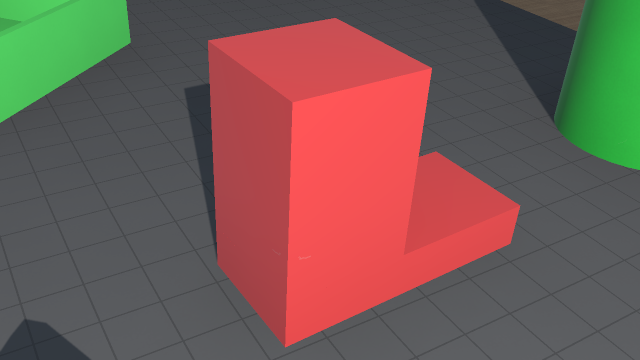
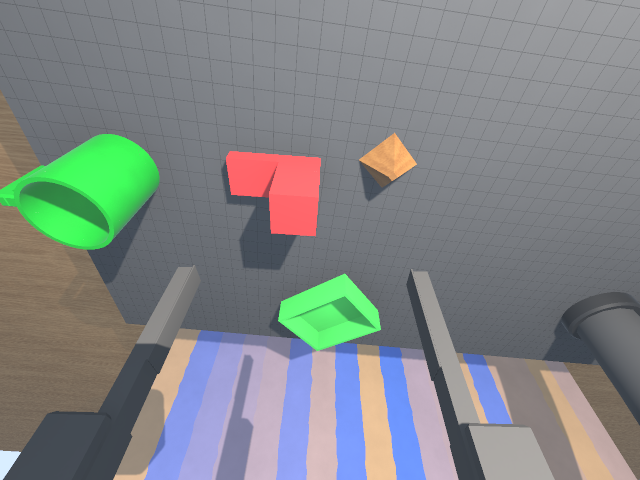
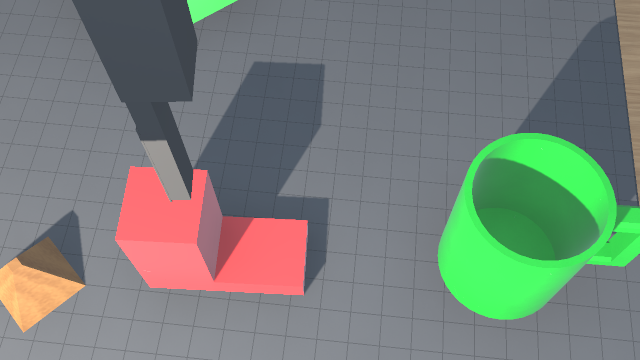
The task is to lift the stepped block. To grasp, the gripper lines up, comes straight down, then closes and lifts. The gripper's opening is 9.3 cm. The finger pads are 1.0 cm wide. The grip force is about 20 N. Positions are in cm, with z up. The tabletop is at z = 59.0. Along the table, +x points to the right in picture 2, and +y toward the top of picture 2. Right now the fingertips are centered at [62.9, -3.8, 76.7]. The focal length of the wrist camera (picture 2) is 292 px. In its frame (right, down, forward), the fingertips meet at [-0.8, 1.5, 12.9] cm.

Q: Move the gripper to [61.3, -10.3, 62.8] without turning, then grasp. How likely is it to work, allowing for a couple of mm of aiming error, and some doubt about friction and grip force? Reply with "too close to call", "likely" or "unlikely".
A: likely

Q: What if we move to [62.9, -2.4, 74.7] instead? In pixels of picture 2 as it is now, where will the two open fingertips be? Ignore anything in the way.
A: [204, 221] and [405, 224]

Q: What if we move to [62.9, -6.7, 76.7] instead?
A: [213, 311] and [397, 315]

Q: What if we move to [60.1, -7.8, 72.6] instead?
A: [194, 268] and [340, 271]

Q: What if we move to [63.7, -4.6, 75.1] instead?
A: [230, 260] and [416, 264]
